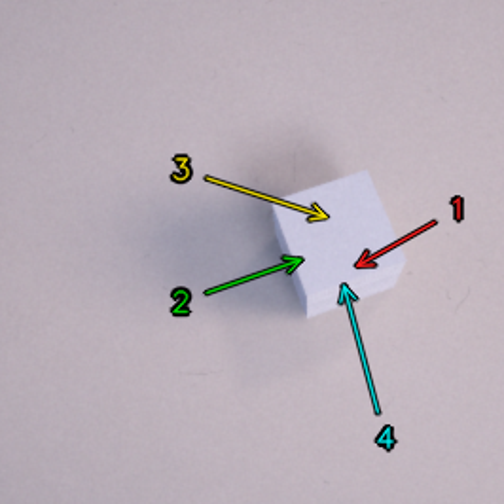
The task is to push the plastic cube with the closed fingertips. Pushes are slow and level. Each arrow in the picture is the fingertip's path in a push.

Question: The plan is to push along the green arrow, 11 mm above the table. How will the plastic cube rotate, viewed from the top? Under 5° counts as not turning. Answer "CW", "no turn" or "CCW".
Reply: no turn
